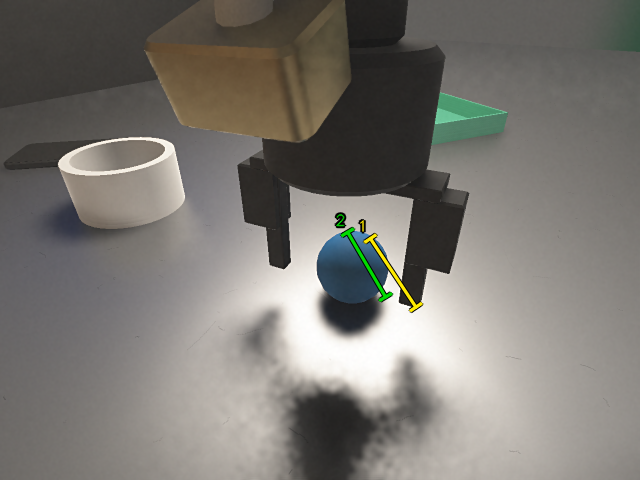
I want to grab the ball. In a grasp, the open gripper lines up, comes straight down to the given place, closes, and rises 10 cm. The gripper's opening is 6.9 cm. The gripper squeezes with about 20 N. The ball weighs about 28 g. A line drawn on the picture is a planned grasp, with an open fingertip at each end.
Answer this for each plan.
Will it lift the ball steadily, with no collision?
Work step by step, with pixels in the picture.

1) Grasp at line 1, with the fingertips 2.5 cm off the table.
Open fingertips: (370, 238) and (415, 307)
Way in: clear.
The fingers overlap it by 1.2 cm from their tips.
They only catch its edge, so the first finger pushes it aside.
Answer: No.
